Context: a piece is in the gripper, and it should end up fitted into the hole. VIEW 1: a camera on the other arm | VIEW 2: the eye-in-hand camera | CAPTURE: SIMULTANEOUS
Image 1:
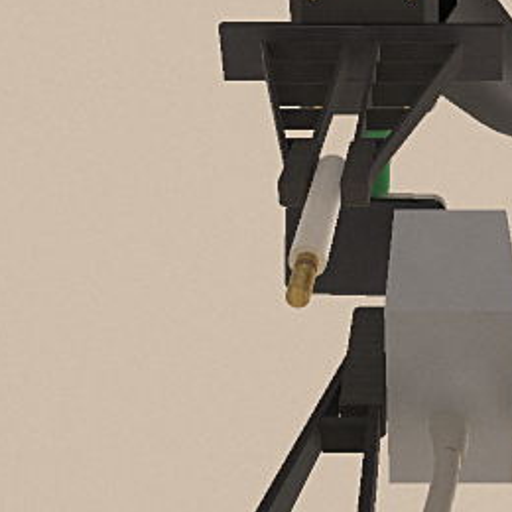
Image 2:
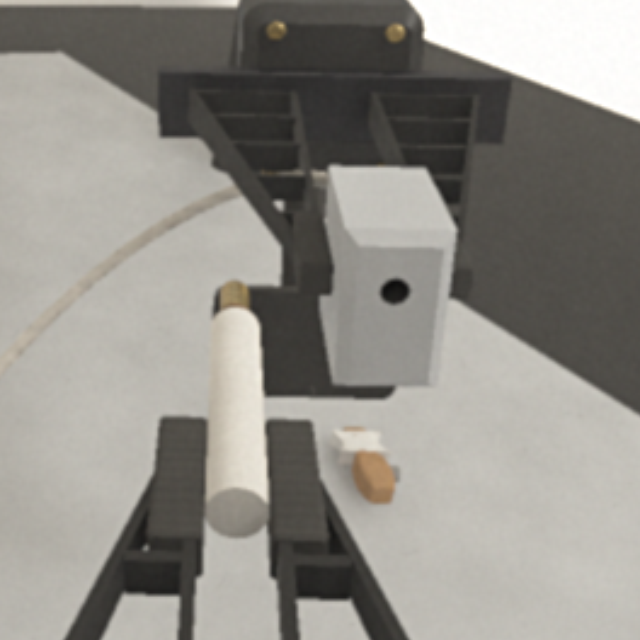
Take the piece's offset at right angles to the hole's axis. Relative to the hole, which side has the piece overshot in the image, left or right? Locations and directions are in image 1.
Left

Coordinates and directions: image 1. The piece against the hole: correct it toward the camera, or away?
toward the camera

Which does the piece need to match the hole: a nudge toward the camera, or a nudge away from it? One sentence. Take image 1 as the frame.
It needs a nudge toward the camera.

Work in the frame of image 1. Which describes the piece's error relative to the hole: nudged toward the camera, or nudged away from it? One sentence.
It's nudged away from the camera.
